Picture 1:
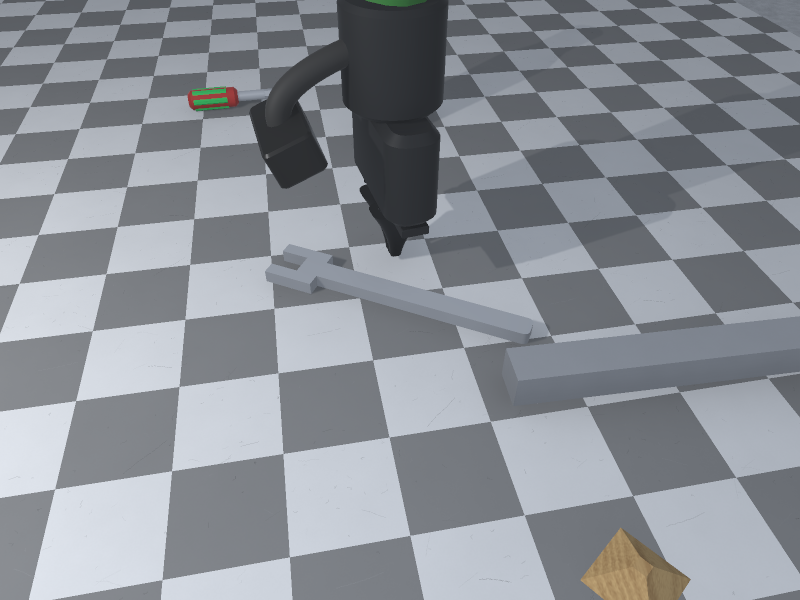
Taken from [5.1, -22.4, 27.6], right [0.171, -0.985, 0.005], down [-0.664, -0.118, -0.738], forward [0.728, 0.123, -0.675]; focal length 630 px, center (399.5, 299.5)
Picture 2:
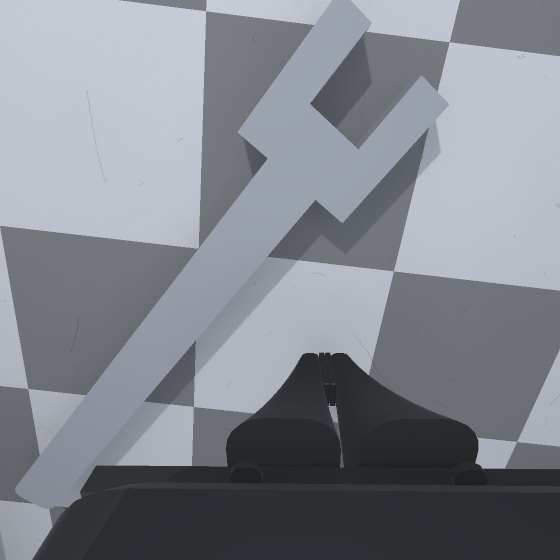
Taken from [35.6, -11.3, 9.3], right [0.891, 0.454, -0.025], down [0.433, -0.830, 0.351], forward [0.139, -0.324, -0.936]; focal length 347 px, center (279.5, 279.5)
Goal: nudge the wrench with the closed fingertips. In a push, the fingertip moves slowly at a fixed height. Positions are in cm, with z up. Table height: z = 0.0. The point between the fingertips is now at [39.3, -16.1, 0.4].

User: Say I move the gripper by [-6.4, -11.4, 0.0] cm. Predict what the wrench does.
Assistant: It slides along with almost no turn.

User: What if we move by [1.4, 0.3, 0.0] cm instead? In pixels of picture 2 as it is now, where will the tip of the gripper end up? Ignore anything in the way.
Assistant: [368, 374]
